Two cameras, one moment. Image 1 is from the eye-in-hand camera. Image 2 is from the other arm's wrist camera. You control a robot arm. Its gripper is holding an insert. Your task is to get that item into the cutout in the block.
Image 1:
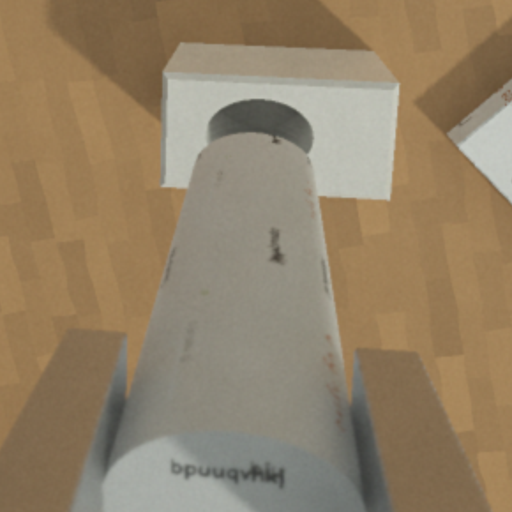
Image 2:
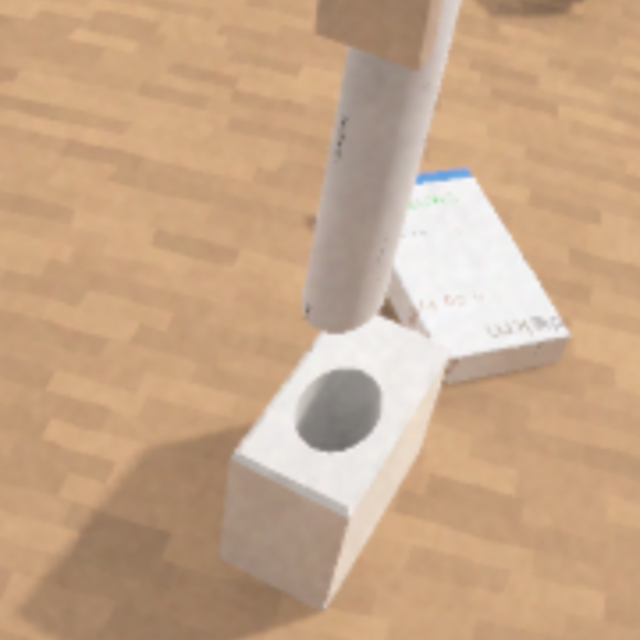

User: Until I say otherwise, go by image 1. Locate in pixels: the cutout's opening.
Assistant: (259, 136)
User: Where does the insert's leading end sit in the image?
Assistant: (253, 171)
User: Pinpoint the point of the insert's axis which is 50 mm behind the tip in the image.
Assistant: (246, 282)
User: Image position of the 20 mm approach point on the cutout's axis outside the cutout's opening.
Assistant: (259, 158)
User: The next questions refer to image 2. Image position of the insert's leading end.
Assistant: (344, 294)
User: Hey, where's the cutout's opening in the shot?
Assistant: (339, 408)
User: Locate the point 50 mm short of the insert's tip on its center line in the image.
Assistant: (381, 129)
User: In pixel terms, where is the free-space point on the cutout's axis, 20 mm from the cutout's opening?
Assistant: (350, 359)
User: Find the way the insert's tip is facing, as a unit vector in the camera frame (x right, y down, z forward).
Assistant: [-0.08, 0.63, 0.77]
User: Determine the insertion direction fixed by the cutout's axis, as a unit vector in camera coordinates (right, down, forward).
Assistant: [-0.06, 0.65, 0.76]
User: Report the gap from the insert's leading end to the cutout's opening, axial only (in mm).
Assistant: 42.0 mm
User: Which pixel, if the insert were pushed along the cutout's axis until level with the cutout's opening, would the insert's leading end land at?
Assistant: (322, 405)
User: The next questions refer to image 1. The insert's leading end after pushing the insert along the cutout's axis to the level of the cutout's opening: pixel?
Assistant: (255, 121)
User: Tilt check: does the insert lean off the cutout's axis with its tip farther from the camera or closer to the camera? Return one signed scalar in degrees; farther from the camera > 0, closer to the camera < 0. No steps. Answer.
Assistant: -1.3
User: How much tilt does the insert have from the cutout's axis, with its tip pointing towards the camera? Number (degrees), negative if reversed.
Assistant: 1.3
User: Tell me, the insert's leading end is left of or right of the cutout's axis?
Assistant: Left
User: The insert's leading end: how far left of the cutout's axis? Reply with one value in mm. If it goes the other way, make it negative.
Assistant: 1.2
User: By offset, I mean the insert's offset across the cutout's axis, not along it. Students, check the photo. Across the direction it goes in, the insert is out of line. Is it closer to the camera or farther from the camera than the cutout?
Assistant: Closer
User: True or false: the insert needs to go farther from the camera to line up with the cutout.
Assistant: True
